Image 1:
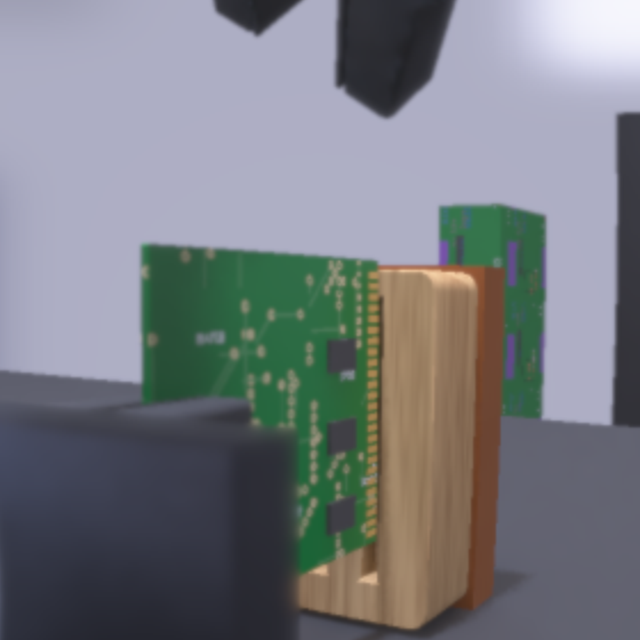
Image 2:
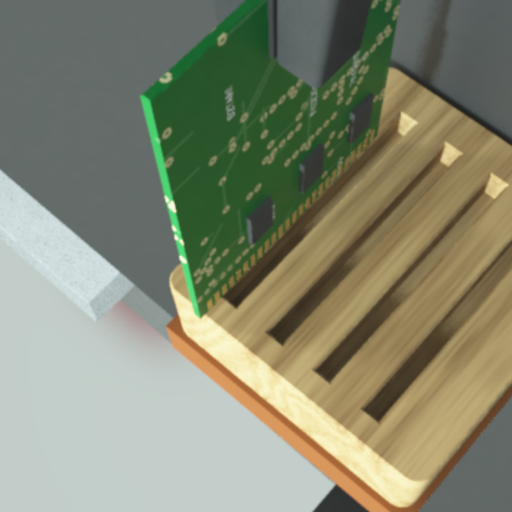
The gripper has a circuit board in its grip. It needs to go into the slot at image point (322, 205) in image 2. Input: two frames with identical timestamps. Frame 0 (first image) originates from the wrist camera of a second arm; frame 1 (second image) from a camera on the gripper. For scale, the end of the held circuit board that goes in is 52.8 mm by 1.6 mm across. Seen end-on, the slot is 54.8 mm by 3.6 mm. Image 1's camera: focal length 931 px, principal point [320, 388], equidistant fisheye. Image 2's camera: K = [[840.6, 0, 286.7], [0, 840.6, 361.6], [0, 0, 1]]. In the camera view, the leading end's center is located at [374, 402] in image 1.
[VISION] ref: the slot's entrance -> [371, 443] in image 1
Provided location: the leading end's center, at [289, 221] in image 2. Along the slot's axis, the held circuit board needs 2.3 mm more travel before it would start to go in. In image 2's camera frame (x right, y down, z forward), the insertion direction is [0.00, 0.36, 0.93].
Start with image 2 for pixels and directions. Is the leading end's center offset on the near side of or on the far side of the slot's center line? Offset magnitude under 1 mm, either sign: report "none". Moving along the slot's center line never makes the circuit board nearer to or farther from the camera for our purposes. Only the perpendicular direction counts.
Near side
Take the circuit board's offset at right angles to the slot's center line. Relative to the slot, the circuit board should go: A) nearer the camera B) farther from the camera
B
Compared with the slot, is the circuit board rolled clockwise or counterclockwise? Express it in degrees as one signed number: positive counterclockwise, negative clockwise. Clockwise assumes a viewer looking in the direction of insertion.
1
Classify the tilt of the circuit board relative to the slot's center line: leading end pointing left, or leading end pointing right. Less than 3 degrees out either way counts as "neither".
neither
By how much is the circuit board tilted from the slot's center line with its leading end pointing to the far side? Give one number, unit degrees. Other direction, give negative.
0
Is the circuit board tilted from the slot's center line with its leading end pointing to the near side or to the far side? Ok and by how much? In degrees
0 degrees
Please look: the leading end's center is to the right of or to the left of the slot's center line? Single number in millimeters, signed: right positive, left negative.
-6.4
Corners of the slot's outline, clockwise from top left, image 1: [365, 298], [381, 298], [376, 581], [360, 579]
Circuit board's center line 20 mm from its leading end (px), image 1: [318, 413]
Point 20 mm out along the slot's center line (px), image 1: [317, 458]
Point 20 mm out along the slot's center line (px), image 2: [326, 145]
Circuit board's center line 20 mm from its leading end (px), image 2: [290, 162]
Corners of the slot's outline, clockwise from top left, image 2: [401, 113], [414, 123], [236, 306], [222, 295]
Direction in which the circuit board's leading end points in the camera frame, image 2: [0.00, 0.35, 0.94]
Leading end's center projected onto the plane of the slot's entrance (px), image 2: [289, 227]
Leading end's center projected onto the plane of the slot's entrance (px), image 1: [380, 401]
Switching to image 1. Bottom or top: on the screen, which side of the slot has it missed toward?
top
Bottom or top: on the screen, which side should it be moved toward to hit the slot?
bottom
